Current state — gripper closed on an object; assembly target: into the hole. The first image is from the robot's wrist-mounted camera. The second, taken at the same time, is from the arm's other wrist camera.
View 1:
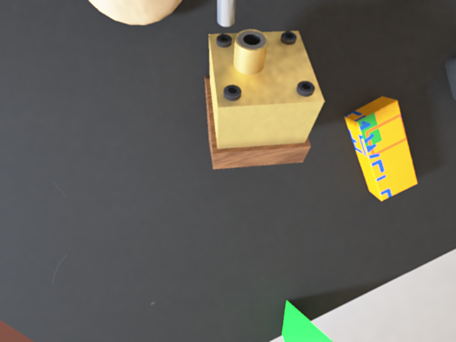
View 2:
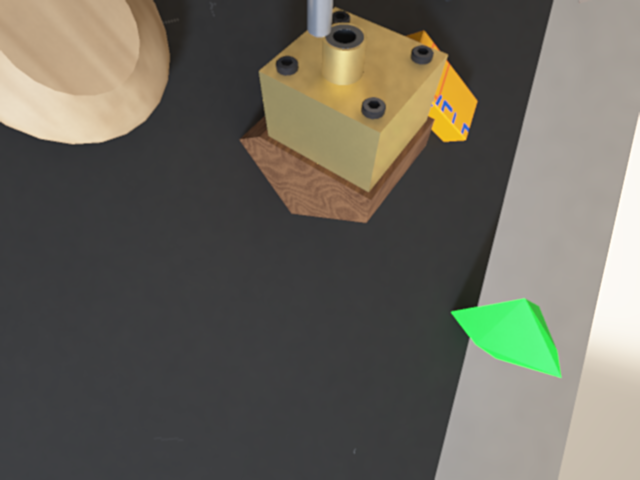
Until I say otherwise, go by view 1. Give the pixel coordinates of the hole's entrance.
(251, 39)
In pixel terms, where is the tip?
(225, 23)
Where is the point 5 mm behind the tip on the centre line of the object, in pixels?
(226, 8)
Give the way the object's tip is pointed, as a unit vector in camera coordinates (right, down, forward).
[-0.03, 0.46, 0.89]
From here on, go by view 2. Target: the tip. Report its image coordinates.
(319, 32)
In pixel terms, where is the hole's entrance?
(344, 36)
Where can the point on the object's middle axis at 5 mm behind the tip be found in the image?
(319, 10)
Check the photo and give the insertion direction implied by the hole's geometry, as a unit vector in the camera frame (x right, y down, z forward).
[-0.01, 0.48, 0.88]
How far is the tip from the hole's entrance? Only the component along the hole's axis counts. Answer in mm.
5.2 mm
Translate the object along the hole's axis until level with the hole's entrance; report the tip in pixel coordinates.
(319, 52)
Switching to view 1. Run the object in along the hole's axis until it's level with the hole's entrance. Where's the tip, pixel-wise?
(225, 37)
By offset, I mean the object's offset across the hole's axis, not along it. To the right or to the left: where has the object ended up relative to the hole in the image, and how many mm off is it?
To the left, 9.0 mm
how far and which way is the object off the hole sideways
9.0 mm left
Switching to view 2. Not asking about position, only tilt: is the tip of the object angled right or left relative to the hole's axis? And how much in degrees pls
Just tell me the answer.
1° left
